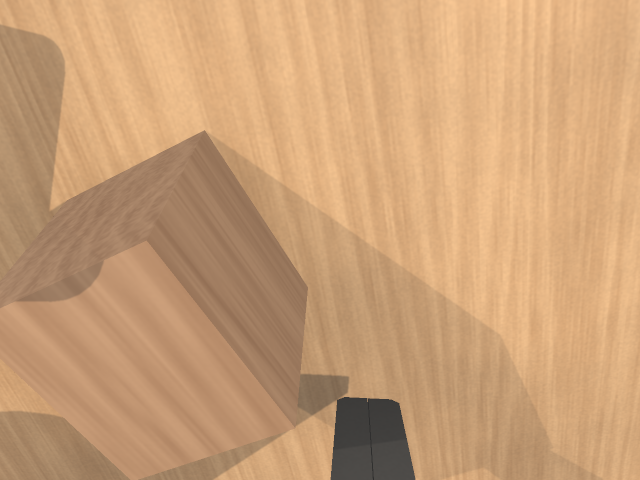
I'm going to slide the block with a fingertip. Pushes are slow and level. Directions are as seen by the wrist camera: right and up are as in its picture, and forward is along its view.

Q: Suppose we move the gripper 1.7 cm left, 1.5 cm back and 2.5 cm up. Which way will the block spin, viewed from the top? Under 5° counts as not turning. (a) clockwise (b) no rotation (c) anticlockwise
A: c

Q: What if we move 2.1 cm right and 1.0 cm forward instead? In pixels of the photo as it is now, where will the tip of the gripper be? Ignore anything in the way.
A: (457, 393)

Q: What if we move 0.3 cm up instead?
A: (367, 389)
